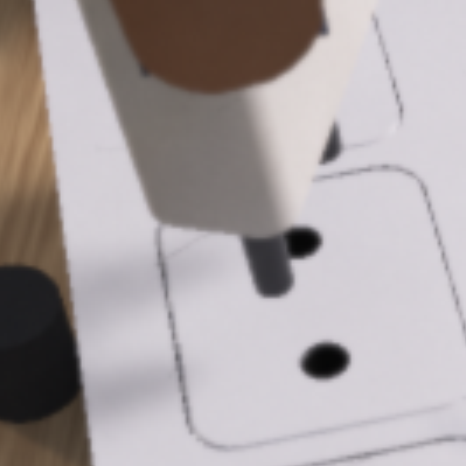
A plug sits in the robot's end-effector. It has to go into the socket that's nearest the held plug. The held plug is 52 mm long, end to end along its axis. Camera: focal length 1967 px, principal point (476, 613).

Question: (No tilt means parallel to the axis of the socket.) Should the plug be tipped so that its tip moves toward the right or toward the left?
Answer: Its tip should move toward the left.
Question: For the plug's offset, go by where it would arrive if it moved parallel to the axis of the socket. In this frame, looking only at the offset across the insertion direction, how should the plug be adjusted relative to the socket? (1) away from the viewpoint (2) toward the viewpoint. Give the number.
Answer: 2
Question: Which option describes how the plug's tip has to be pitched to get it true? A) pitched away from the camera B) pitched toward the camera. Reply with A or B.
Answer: B
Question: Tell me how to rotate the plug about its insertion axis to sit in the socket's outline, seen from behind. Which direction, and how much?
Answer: Counterclockwise, 26.0 degrees
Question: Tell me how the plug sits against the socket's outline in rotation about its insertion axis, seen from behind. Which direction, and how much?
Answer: Clockwise, 26.0 degrees
